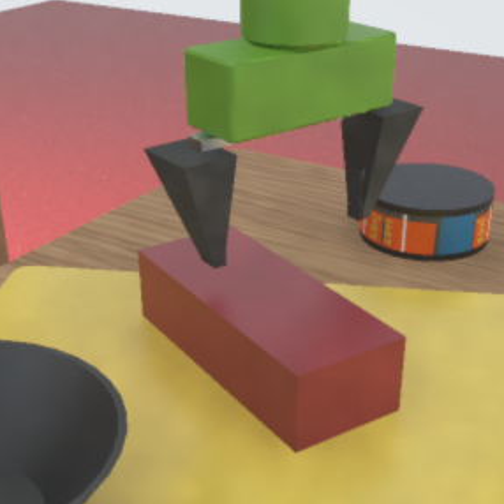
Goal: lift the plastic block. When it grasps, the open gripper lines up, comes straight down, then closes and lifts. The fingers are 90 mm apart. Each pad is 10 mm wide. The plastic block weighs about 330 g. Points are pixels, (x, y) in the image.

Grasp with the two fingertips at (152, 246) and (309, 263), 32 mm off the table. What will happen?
It slips out as the fingers close.
